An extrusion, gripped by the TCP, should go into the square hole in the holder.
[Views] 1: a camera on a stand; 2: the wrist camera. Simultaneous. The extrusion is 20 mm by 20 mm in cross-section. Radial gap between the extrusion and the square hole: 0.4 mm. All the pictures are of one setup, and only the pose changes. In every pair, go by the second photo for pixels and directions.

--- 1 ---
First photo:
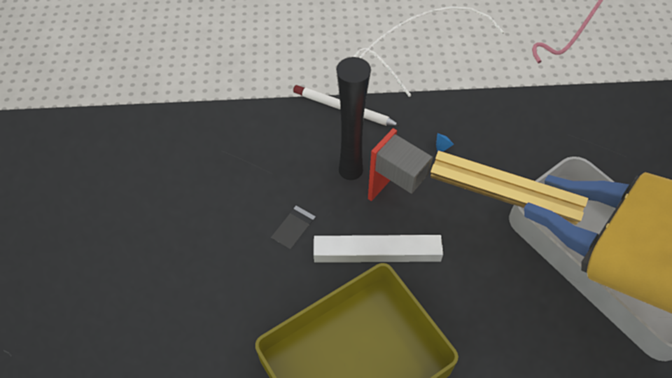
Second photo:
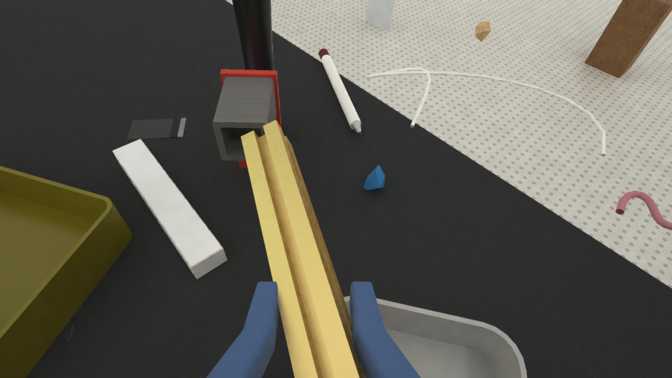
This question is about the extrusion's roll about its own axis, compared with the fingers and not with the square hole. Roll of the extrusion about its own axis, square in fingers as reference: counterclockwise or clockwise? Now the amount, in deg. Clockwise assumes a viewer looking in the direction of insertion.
21° counterclockwise
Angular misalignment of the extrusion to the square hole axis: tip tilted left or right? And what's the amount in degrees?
15° left
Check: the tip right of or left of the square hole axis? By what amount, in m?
0.0121 m right
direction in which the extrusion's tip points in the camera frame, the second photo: [-0.29, -0.73, 0.61]

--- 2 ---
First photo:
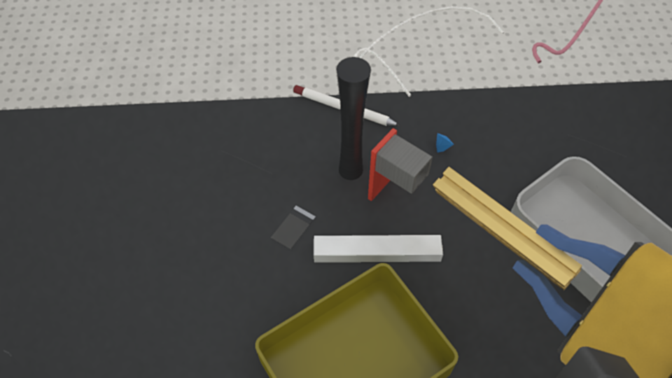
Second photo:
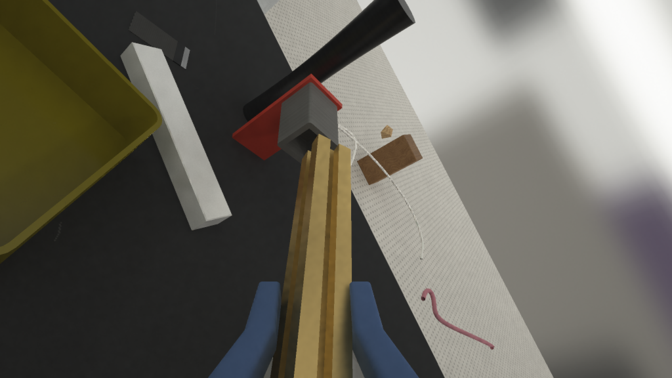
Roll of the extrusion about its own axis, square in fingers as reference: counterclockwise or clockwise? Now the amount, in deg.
27° clockwise
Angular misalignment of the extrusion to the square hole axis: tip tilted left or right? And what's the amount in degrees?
3° right
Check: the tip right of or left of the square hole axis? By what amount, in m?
0.0105 m right
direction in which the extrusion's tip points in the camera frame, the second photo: [0.03, -0.67, 0.74]

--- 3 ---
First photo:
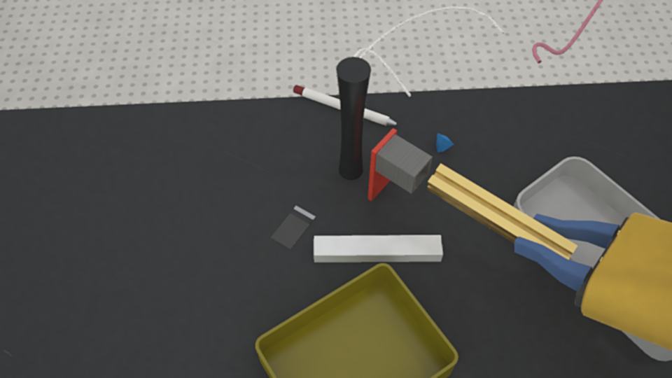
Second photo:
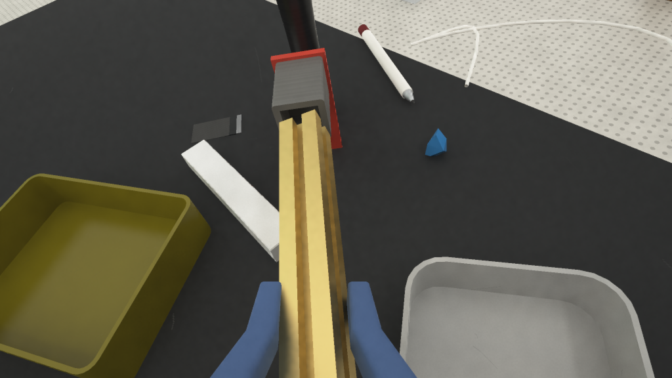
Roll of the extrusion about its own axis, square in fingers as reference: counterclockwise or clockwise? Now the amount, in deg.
24° counterclockwise
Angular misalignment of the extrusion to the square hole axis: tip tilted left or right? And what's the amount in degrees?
2° left
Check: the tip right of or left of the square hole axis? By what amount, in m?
0.0014 m right
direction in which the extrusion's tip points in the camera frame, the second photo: [-0.08, -0.80, 0.59]

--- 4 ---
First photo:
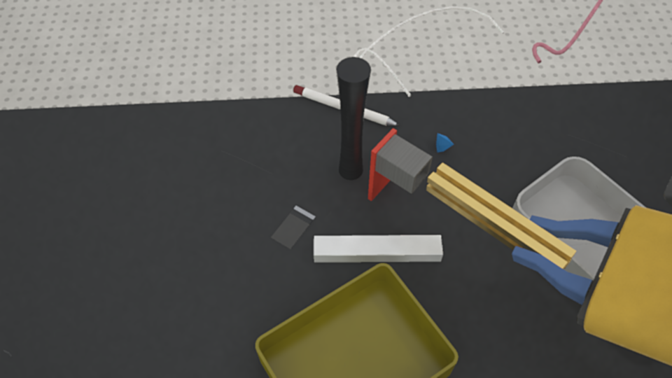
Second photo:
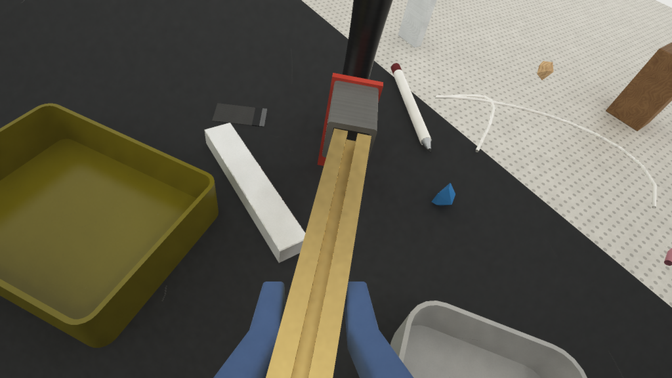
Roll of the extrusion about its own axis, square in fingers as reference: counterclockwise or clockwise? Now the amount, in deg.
5° clockwise
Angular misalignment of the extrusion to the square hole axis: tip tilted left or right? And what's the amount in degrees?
4° right
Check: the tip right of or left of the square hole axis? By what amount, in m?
0.0009 m right
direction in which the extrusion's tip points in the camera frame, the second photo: [0.17, -0.71, 0.69]

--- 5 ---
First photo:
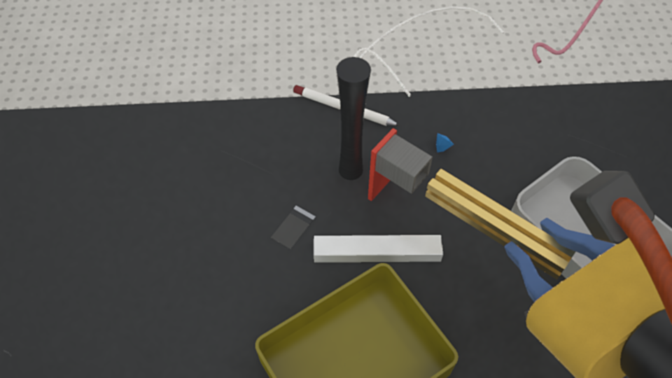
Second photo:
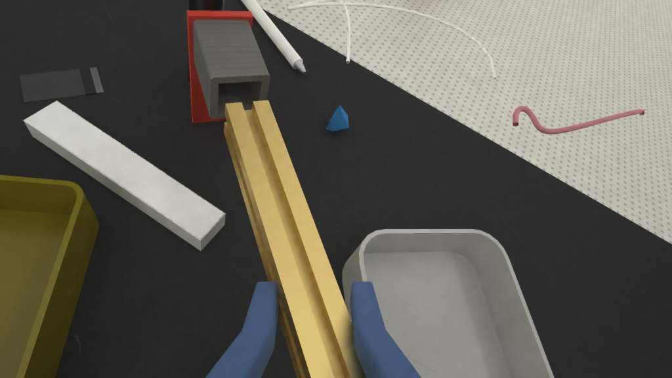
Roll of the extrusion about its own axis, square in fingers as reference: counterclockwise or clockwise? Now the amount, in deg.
14° clockwise
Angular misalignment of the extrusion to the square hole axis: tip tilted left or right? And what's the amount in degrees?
0°
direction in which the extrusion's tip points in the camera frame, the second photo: [-0.35, -0.84, 0.42]

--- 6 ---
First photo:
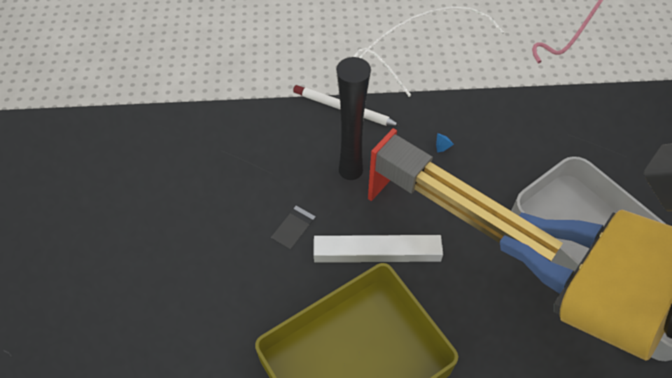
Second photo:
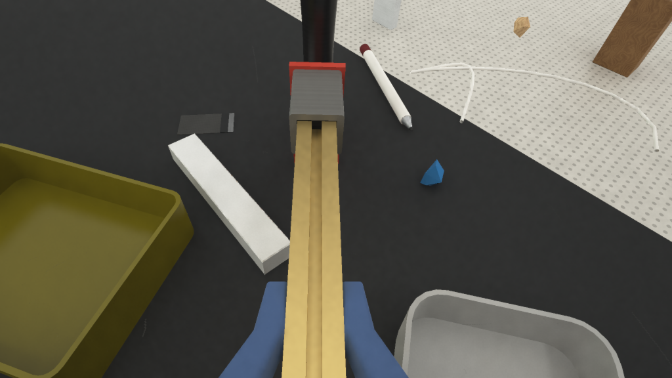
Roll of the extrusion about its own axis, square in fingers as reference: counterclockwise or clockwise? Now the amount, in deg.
0°
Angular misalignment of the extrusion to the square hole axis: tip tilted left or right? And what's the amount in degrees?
0°
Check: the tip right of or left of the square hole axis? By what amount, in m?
0.0000 m
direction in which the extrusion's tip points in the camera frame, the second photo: [-0.02, -0.77, 0.64]
